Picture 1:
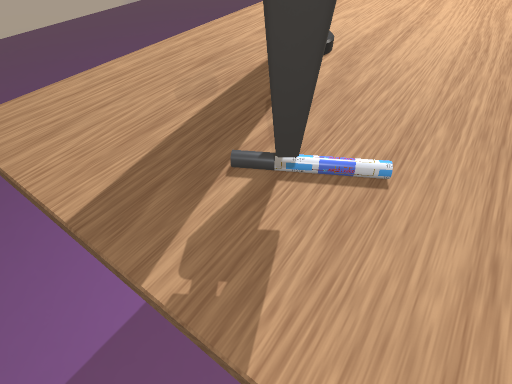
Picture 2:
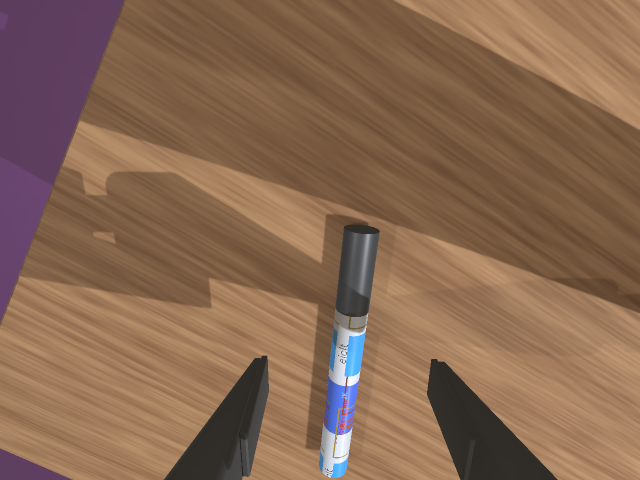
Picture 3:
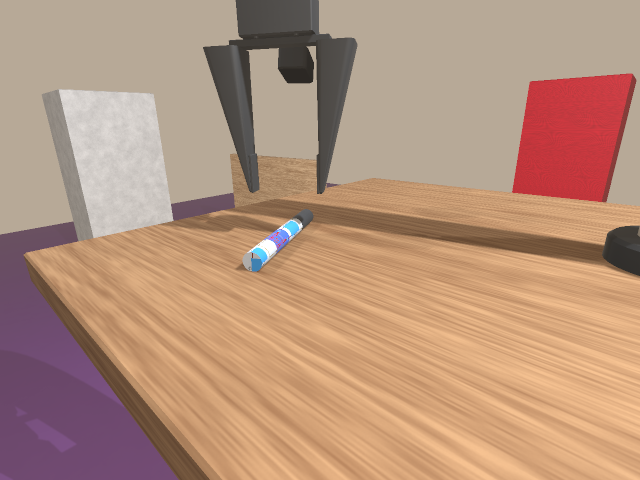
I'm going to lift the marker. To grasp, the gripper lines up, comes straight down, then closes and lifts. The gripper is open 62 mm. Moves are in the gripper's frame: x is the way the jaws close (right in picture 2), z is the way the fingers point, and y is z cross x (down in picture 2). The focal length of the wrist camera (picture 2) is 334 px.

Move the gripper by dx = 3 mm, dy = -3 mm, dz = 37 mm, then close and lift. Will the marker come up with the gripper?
Yes

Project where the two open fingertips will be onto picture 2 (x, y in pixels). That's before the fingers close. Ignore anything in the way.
(287, 317) and (413, 319)

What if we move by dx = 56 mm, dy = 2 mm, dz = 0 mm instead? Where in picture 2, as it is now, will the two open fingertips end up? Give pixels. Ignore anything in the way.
(412, 380) and (573, 383)

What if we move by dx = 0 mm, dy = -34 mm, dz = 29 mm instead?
(276, 264) and (416, 267)

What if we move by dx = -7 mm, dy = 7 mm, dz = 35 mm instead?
(266, 338) and (391, 340)

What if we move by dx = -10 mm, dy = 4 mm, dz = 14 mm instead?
(250, 359) and (394, 362)

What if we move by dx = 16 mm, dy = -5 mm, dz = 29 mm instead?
(312, 322) and (446, 325)

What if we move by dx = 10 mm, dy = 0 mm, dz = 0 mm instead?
(293, 373) and (453, 376)

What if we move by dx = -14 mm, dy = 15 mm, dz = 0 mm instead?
(235, 404) and (389, 407)
